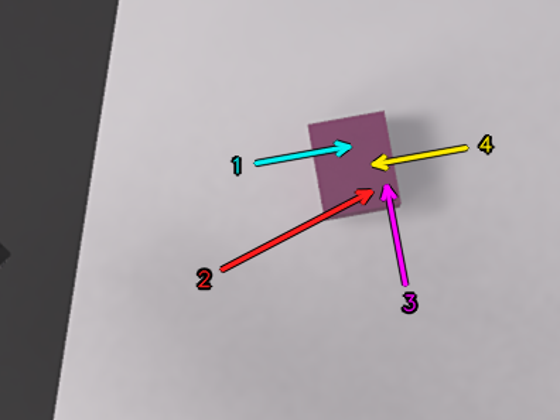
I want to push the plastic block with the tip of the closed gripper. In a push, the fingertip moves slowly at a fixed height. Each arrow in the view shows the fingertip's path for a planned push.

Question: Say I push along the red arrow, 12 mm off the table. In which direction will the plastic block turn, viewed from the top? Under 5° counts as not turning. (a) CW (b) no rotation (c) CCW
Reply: c
